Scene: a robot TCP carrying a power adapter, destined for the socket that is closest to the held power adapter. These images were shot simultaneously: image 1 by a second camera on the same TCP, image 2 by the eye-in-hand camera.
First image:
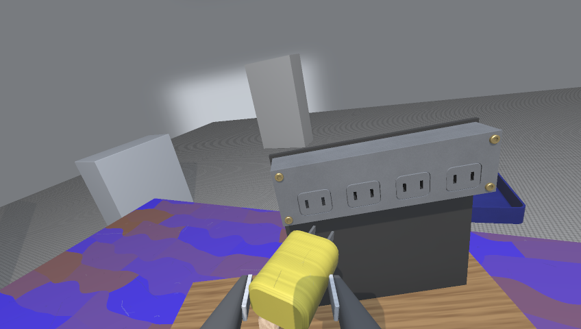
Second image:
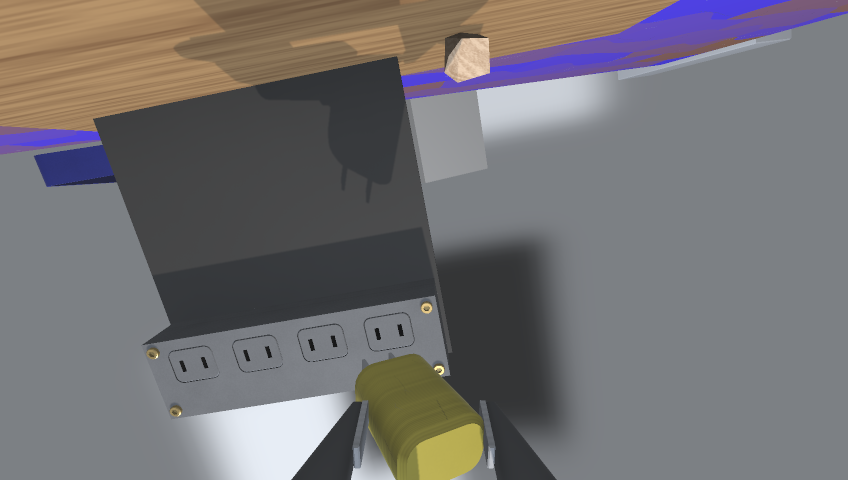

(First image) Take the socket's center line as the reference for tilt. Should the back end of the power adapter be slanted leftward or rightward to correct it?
It should be slanted rightward.
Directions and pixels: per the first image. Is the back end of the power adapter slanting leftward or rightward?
It slants leftward.
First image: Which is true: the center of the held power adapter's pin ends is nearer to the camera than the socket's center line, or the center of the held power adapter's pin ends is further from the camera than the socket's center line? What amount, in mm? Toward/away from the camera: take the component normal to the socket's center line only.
3.2 mm further
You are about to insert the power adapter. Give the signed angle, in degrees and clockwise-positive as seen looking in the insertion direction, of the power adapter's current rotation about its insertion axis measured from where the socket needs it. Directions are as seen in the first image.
+11°
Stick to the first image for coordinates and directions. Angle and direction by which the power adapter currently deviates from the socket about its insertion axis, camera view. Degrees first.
11° clockwise
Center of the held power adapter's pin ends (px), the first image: [323, 232]
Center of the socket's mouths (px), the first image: [315, 202]
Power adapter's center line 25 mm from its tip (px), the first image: [308, 256]
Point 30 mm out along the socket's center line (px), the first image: [319, 225]
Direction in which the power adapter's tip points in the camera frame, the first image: [0.45, -0.35, 0.82]
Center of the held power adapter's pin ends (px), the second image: [376, 361]
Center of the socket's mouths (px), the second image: [389, 332]
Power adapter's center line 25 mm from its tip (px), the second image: [398, 390]
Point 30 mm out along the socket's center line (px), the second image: [382, 362]
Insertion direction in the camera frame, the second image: [0.01, -0.24, 0.97]
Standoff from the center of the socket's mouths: 33.7 mm
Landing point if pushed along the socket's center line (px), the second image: [384, 327]
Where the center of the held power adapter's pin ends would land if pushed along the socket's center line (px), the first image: [317, 205]
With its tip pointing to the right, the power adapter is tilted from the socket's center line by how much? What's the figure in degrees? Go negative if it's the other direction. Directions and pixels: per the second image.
-26
